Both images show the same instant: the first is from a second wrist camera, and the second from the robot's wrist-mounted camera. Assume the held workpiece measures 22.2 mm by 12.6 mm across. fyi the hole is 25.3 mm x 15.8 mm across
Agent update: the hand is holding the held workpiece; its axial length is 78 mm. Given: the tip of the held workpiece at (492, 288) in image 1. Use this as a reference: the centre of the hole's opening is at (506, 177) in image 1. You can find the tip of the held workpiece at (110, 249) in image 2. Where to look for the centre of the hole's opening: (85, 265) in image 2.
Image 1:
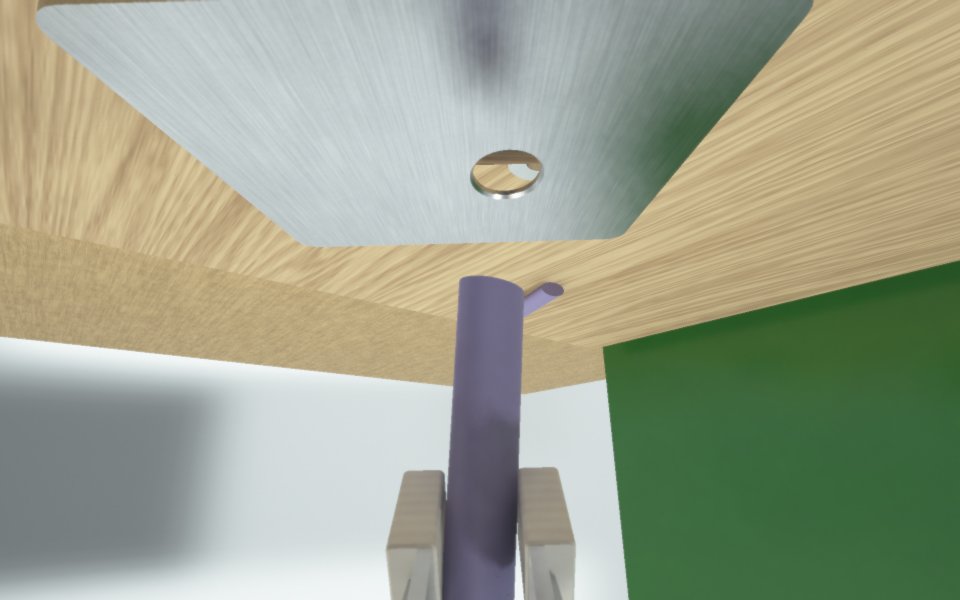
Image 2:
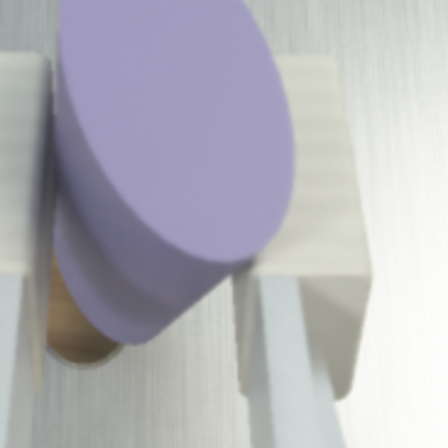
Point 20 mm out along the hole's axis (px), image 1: (509, 259)
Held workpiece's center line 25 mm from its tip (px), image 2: (123, 216)
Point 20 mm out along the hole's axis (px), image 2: (79, 242)
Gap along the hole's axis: 0.0268 m
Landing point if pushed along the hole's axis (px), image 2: (114, 279)
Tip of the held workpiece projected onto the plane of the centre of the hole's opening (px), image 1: (489, 174)
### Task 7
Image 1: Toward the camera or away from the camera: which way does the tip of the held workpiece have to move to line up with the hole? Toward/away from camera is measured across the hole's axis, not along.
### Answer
Away
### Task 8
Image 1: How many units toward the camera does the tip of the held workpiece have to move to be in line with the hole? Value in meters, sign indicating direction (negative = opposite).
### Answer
-0.0020
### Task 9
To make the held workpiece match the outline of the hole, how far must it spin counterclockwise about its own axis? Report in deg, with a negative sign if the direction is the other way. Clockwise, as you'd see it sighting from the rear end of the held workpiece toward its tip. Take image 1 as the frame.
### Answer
-22
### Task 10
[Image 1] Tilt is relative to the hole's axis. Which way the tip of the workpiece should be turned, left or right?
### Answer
It should be turned to the left.
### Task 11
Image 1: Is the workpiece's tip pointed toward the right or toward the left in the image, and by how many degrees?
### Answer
Toward the right, 4°
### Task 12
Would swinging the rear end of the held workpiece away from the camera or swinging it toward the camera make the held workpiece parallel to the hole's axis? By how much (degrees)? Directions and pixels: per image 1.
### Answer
Away, 1°
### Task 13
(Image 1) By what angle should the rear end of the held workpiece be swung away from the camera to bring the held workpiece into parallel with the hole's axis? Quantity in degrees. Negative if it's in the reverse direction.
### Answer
1
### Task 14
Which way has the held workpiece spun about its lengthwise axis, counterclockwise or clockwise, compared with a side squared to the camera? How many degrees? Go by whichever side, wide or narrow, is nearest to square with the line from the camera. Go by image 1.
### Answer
Counterclockwise, 22°
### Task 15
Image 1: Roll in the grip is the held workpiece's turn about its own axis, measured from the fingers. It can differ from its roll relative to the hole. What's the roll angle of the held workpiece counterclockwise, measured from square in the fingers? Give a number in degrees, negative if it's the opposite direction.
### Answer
22
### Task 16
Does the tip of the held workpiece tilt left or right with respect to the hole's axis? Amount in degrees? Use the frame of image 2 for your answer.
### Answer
Left, 4°
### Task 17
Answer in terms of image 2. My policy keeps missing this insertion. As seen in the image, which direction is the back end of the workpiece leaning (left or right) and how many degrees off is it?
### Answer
Right, 4 degrees
